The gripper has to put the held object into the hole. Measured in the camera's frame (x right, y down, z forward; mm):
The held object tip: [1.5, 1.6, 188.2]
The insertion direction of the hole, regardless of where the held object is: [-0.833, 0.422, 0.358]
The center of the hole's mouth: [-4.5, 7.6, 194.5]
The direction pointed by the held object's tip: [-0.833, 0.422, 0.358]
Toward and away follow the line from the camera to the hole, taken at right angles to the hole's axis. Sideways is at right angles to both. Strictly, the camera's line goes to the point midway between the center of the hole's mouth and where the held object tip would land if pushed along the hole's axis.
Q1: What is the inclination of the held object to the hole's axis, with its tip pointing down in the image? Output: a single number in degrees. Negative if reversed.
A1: 0
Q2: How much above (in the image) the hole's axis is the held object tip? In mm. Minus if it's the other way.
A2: +2.5
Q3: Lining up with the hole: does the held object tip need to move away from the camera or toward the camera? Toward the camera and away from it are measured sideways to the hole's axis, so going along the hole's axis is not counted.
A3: away
